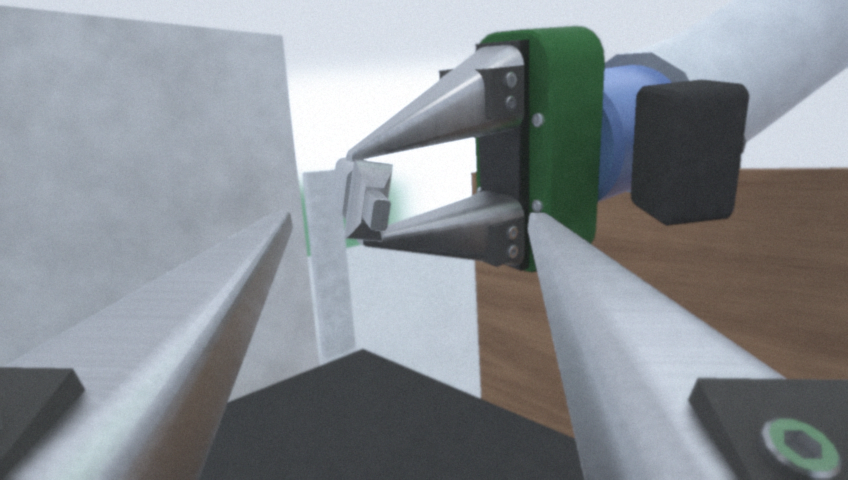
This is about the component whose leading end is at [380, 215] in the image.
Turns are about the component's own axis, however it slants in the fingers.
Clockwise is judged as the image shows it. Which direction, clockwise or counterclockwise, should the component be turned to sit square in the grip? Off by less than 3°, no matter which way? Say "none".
counterclockwise
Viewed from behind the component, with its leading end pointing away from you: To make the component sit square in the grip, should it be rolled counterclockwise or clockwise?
clockwise
